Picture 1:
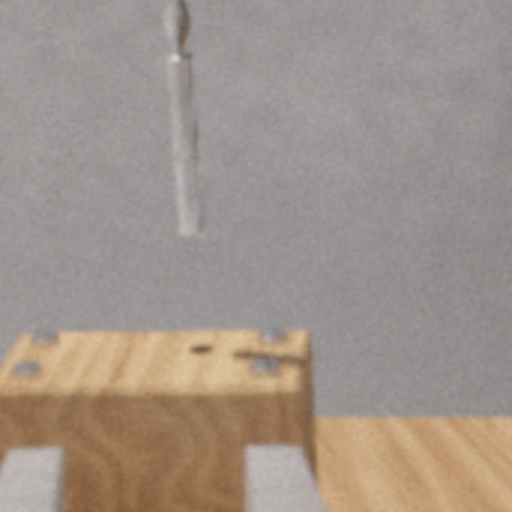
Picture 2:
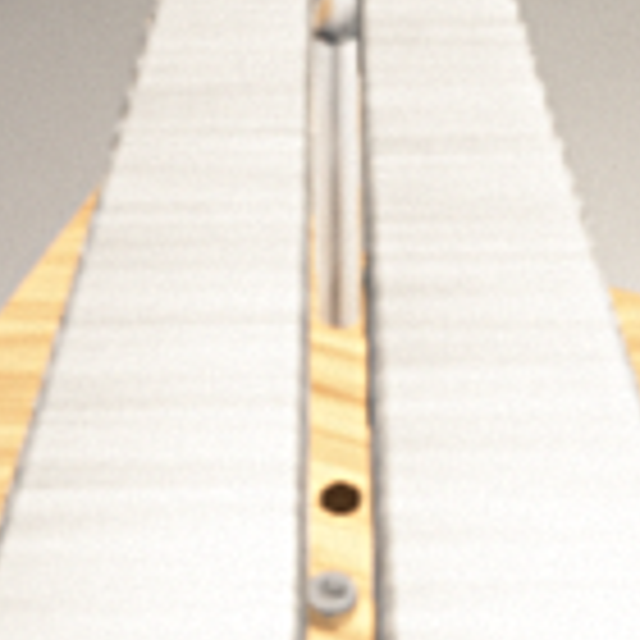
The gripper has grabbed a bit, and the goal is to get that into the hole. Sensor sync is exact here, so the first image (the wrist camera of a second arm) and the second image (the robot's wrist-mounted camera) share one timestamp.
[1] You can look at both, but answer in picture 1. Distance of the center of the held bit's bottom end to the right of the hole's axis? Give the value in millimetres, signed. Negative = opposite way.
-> 0
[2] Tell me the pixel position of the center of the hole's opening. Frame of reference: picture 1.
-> [201, 349]
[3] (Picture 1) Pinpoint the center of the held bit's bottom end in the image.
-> [192, 234]
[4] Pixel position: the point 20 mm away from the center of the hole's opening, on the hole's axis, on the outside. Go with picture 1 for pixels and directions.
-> [193, 225]
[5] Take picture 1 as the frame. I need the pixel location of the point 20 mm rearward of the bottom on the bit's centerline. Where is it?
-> [183, 104]
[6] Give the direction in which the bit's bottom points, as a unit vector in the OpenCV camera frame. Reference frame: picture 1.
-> [0.07, 0.95, 0.32]
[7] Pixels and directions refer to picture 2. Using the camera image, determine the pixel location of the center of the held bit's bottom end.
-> [339, 317]
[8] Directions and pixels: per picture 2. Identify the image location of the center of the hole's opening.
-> [340, 498]
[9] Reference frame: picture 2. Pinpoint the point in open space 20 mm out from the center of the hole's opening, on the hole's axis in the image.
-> [339, 304]
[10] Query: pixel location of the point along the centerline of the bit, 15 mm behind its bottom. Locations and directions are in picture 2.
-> [337, 163]
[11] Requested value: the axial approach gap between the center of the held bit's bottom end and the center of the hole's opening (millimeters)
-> 19
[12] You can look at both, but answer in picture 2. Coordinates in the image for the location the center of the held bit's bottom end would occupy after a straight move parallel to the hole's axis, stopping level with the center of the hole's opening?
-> [340, 496]
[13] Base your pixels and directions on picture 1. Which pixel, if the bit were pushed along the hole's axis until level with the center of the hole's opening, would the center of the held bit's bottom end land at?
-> [200, 349]
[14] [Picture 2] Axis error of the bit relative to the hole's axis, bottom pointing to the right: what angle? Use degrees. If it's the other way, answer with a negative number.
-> 0
